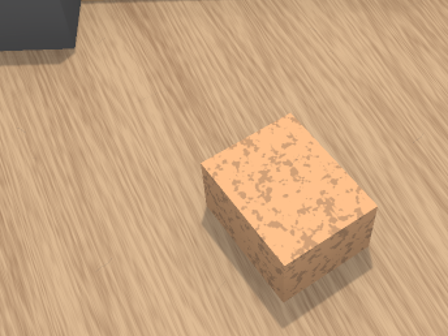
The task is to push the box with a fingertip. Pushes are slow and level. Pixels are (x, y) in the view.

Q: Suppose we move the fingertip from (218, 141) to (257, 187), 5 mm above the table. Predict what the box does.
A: It slides along with almost no turn.
